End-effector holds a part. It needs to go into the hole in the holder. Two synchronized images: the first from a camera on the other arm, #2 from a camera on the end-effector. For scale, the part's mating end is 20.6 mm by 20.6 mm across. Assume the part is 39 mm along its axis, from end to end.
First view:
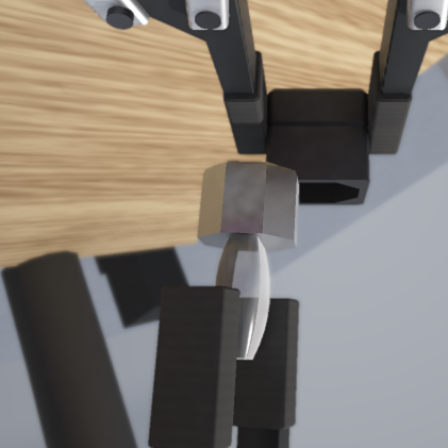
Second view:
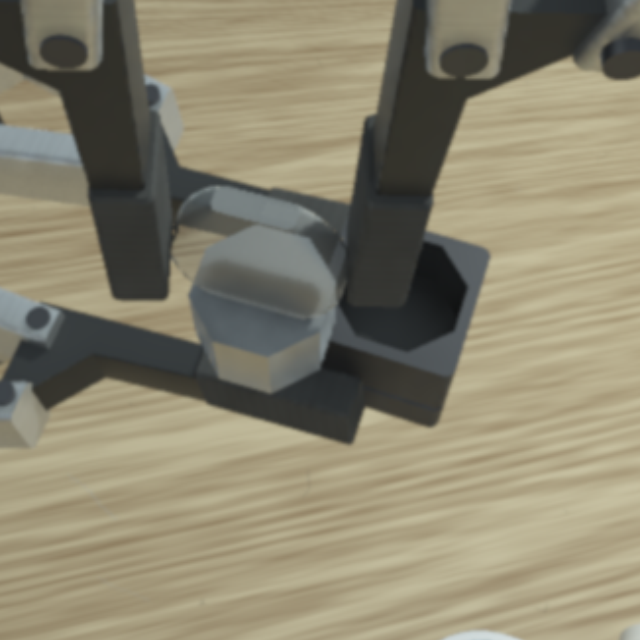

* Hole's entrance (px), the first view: (317, 193)
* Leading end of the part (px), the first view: (252, 175)
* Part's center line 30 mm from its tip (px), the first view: (243, 311)
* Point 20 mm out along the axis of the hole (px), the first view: (317, 273)
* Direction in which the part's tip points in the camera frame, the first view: [0.03, -0.95, 0.32]
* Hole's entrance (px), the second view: (400, 290)
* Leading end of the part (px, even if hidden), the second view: (265, 331)
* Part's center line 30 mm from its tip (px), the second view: (257, 242)
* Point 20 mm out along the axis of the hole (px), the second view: (412, 227)
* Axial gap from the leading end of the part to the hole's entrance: 0.5 mm
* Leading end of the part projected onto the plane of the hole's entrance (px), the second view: (265, 332)
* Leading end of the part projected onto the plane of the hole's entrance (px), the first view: (252, 172)
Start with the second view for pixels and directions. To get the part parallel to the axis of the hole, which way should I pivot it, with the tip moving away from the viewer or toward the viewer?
Toward
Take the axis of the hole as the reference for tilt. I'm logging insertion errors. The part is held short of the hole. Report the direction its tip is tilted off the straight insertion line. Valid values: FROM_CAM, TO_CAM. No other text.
FROM_CAM
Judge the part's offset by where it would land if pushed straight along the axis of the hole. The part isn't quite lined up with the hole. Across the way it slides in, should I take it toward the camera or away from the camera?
away
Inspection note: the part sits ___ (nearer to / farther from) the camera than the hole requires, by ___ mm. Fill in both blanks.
Nearer to, 10.0 mm
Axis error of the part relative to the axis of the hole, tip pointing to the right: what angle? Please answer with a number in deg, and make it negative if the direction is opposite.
+1
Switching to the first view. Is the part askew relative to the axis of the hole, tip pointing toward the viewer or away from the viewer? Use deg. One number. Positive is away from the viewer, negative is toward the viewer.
+1
